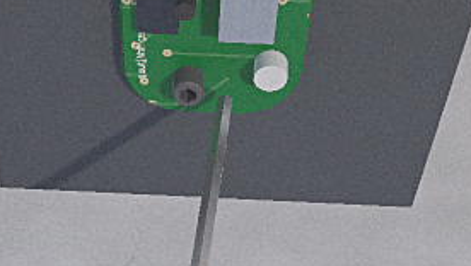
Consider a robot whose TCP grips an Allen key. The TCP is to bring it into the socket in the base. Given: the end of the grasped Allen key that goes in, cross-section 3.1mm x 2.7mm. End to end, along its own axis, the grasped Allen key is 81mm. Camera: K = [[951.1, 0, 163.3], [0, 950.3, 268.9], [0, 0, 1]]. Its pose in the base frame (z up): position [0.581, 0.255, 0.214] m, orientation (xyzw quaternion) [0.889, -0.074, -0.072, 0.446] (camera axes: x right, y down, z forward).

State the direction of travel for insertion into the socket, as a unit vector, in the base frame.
[0.00, 0.00, -1.00]
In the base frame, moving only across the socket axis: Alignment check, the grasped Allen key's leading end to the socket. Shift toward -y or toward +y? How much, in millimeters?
+y, 1.9 mm
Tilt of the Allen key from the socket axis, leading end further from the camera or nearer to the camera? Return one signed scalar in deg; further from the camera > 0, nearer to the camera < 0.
0
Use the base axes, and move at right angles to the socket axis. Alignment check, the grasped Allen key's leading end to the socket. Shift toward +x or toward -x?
-x
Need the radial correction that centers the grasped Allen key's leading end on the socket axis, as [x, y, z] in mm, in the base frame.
[-6.6, 1.9, 0.0]
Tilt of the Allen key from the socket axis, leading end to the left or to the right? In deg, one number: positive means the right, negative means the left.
5
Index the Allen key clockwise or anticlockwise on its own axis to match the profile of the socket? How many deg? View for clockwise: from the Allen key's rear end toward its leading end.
Can't tell exactly from this view: somewhere between 27 degrees clockwise and 5 degrees anticlockwise. A closer look or another angle would help.
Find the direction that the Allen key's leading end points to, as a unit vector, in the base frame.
[0.08, -0.02, -1.00]
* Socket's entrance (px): (187, 95)
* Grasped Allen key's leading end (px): (224, 100)
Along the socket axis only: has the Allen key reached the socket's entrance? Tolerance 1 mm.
Yes
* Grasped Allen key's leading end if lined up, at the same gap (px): (187, 96)
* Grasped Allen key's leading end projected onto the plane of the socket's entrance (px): (225, 99)
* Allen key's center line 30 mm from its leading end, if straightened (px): (220, 227)
